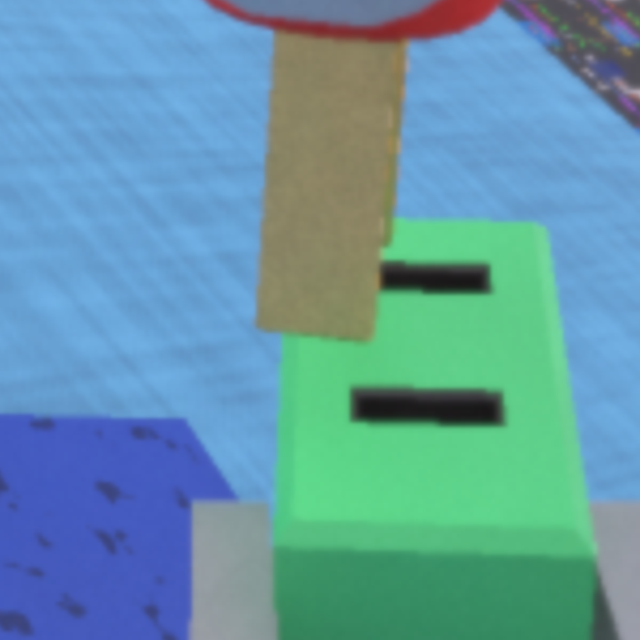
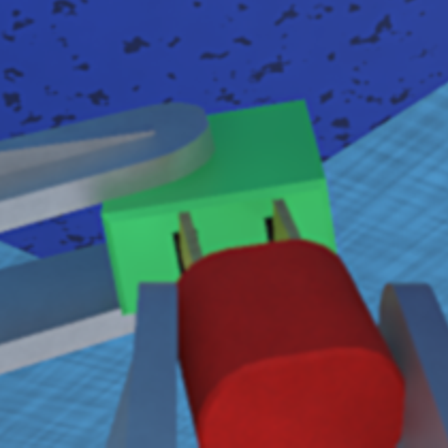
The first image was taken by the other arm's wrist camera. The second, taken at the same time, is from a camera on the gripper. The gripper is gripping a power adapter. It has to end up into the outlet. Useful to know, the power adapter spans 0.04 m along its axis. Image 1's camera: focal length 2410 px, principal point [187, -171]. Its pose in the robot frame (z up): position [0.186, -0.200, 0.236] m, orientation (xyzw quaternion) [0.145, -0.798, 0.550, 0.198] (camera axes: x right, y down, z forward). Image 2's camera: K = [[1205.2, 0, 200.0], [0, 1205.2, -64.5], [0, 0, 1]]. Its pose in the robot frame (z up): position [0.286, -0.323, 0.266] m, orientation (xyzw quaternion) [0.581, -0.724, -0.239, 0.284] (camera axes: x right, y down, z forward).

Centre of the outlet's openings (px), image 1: [423, 338]
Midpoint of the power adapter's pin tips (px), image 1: [326, 285]
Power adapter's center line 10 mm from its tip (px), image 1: [339, 115]
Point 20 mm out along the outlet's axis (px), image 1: [435, 15]
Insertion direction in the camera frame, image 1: [0.01, 0.93, 0.37]
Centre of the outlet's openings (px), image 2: [234, 249]
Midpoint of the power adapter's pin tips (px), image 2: [231, 225]
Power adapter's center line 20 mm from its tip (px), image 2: [263, 311]
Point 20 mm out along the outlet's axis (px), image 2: [242, 333]
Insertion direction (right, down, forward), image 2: [-0.02, -0.26, 0.97]
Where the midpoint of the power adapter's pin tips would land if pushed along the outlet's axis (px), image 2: [230, 214]
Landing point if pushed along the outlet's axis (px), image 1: [326, 333]
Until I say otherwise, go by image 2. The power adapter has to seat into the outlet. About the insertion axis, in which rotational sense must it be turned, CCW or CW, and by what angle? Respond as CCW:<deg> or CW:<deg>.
CCW:6
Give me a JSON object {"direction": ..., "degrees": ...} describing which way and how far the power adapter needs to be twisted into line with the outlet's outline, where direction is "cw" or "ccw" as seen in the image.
{"direction": "ccw", "degrees": 6}
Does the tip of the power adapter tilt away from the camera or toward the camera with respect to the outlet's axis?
Toward
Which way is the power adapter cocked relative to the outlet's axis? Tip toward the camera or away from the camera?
Toward
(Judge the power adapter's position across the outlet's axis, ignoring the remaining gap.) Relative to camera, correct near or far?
Far
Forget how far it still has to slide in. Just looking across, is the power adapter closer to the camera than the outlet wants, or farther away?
closer
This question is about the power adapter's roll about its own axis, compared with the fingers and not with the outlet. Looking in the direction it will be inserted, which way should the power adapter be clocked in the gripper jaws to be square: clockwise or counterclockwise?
Clockwise
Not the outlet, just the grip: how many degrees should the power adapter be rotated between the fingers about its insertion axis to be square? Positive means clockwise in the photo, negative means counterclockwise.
4°
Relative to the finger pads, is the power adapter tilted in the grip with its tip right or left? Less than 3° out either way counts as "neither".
Left
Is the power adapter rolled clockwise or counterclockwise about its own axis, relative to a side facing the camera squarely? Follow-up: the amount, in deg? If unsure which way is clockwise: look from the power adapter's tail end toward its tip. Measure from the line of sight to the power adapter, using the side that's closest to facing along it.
15° clockwise
